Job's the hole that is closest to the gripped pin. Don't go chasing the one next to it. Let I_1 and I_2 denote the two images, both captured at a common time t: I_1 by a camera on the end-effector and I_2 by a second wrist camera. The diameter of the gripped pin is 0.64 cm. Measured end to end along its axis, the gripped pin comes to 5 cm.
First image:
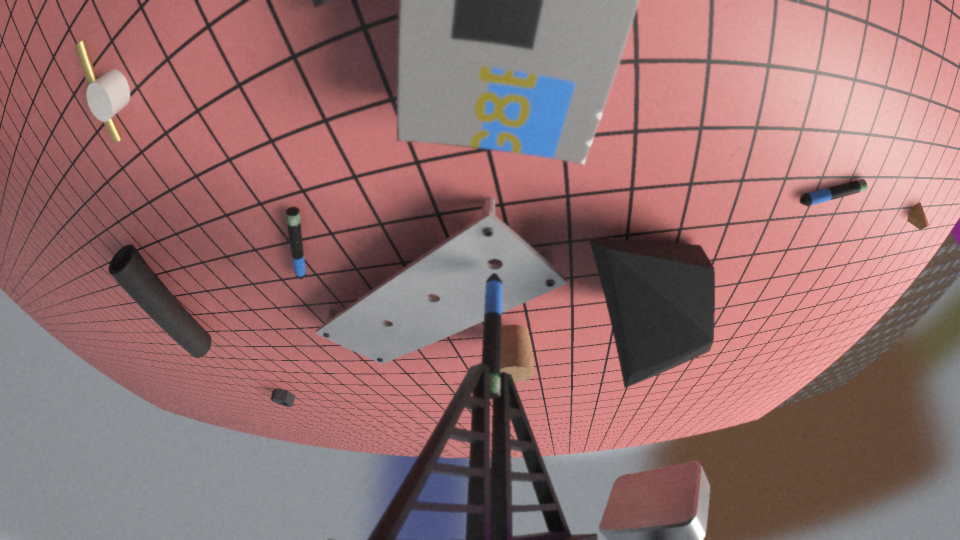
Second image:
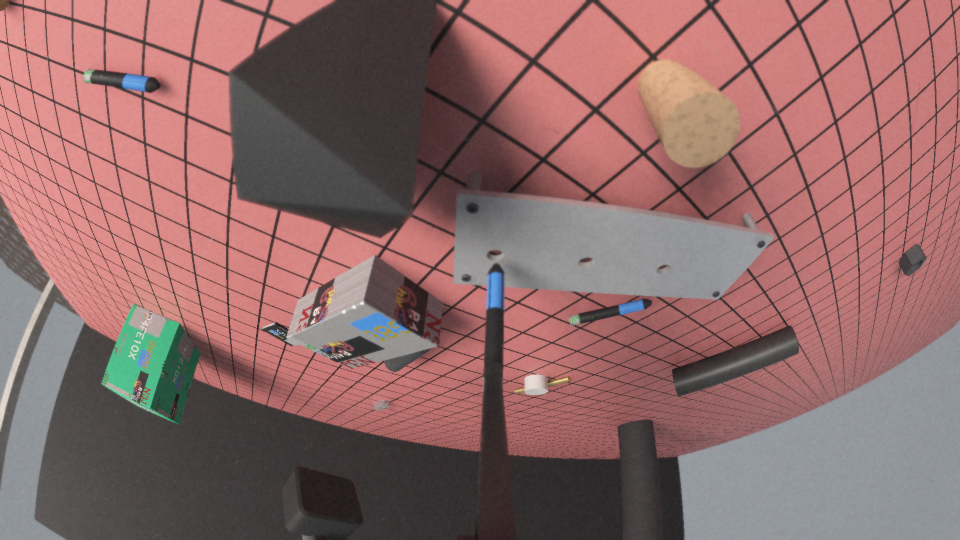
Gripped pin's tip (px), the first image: (494, 275)

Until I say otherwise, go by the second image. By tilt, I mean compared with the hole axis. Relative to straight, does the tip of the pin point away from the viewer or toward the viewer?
toward

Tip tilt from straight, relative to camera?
3° toward the camera.
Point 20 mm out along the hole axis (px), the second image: (494, 298)
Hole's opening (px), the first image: (494, 264)
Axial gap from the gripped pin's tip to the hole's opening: 5.0 mm
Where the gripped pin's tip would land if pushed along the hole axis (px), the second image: (496, 254)
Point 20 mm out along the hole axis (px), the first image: (494, 305)
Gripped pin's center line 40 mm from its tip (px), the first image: (490, 366)
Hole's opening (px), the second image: (495, 255)

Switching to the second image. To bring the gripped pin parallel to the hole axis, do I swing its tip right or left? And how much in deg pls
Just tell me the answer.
Left, 1°
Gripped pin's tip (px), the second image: (496, 264)
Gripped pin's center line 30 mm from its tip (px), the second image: (494, 337)
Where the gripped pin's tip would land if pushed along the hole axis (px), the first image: (494, 265)

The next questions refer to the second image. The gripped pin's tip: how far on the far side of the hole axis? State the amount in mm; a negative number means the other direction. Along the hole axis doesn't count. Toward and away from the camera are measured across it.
-0.4
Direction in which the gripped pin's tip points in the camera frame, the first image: [0.05, -0.75, 0.66]

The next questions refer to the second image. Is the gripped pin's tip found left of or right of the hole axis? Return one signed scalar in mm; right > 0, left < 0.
0.5

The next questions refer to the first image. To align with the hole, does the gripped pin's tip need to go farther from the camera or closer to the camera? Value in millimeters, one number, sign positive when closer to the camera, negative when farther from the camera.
0.6
